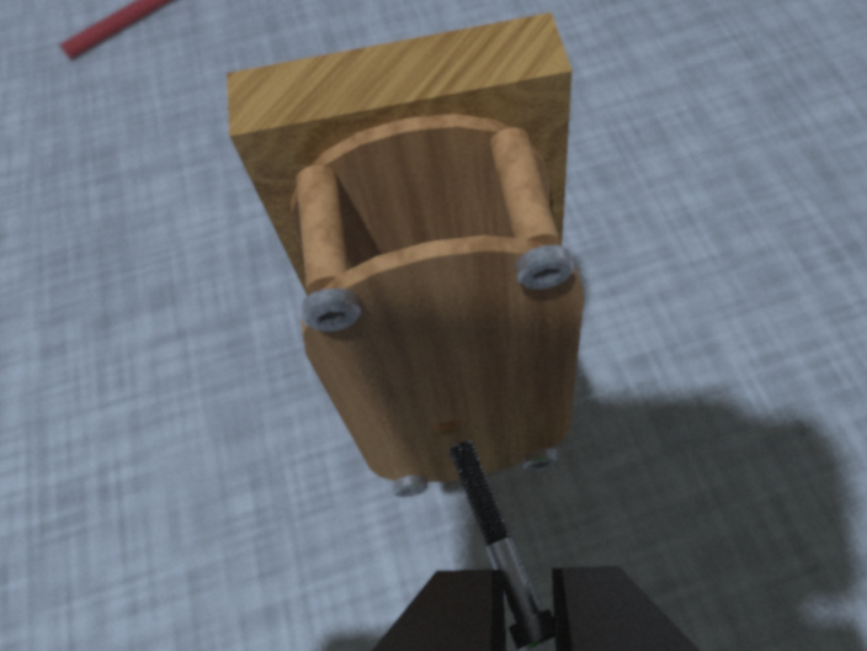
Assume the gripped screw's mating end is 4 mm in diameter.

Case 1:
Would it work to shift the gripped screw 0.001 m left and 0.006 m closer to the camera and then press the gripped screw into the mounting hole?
Not yet. That move goes the wrong way. Tilt the gripped screw's tail end 11.0° left and 2.9° closer to the camera, pivoting on its leading end. Move the gripped screw 0.001 m left and 0.006 m farther from the camera. Then slide it straight in.

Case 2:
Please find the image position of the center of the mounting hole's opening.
(447, 427)

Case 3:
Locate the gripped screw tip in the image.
(460, 445)

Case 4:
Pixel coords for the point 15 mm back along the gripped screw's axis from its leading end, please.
(499, 542)

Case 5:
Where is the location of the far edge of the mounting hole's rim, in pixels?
(448, 433)

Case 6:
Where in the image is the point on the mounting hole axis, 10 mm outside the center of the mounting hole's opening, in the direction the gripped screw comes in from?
(458, 489)

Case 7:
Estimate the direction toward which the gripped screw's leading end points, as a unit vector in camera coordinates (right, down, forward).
[-0.37, -0.80, 0.48]

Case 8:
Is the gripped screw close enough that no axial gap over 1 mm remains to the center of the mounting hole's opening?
No

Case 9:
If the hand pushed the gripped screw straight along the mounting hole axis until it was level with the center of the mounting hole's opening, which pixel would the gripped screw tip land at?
(453, 412)
